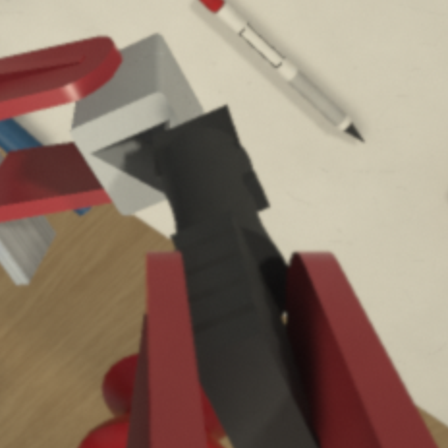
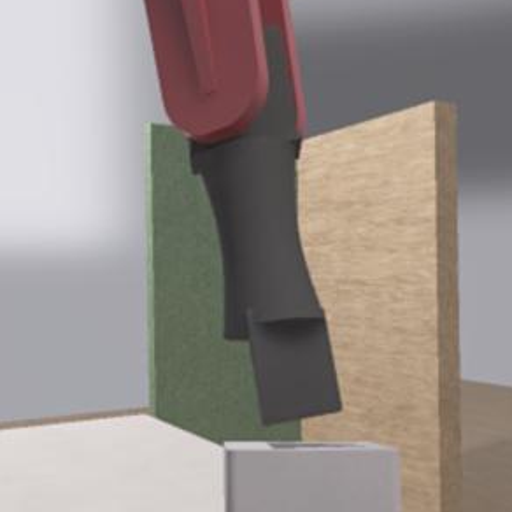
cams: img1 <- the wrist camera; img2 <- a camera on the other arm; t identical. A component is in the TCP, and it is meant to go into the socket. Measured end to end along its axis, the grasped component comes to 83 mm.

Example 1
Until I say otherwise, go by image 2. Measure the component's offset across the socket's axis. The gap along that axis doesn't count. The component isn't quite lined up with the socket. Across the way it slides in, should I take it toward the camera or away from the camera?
toward
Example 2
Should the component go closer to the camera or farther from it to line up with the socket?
Closer
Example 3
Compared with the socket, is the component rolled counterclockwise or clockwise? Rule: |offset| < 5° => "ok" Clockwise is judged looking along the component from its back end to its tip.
ok
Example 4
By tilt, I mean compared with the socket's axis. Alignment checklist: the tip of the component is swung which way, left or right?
right
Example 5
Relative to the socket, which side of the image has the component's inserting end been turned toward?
Right
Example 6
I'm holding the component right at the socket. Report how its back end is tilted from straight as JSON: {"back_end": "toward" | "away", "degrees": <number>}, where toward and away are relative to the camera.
{"back_end": "away", "degrees": 5}
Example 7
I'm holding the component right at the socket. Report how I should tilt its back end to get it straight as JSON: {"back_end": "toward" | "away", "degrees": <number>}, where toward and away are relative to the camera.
{"back_end": "toward", "degrees": 5}
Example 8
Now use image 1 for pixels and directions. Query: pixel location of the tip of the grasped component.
(198, 139)
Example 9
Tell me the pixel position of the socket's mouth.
(141, 156)
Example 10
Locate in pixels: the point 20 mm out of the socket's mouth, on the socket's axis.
(140, 212)
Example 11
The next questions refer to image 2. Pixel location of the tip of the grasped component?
(289, 419)
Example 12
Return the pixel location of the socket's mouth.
(304, 445)
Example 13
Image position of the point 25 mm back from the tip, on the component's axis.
(268, 294)
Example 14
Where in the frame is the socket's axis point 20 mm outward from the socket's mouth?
(301, 328)
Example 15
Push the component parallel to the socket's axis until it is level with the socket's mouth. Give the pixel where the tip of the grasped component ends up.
(290, 441)
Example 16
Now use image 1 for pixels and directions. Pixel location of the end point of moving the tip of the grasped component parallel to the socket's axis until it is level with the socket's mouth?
(197, 129)
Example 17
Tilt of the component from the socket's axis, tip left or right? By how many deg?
left, 2°
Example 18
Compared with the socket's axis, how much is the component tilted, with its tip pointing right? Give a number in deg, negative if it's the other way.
-2
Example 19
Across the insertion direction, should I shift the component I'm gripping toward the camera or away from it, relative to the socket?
I should shift it away from the camera.
